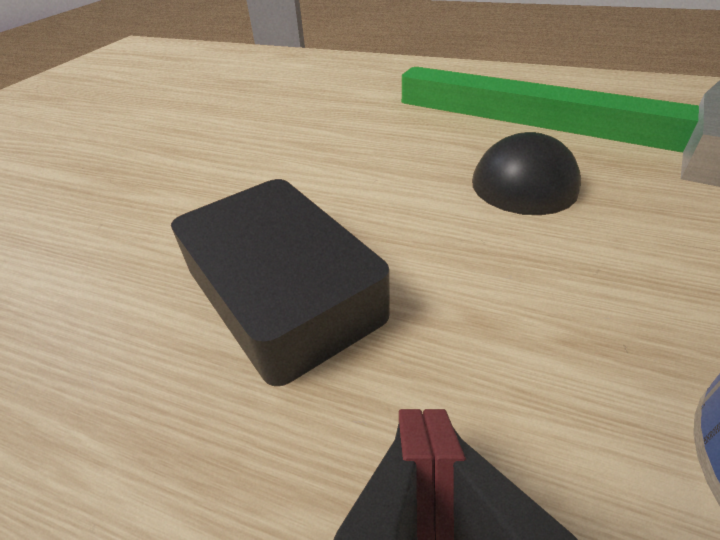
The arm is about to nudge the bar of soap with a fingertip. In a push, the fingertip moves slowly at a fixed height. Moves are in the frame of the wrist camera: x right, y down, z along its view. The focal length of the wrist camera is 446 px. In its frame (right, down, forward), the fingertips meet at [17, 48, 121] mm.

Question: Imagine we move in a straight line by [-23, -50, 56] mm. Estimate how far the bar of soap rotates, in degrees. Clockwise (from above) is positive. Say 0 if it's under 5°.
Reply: -22
